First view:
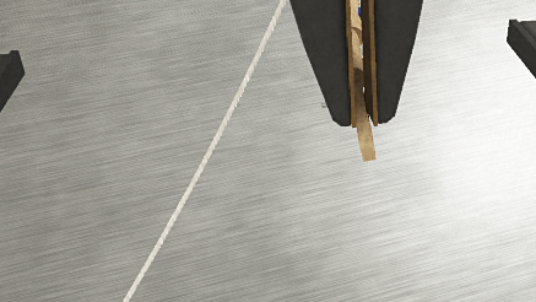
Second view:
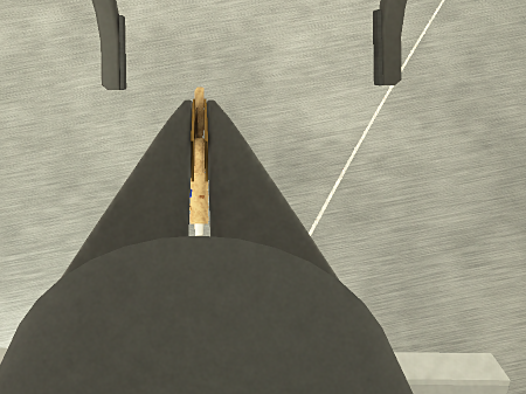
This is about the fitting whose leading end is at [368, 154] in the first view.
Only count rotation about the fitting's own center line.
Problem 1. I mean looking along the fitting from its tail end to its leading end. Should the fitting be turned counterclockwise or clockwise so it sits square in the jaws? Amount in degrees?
Counterclockwise, 11.3°
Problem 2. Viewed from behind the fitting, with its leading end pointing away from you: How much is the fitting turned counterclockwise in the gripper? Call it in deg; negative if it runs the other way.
-11.3
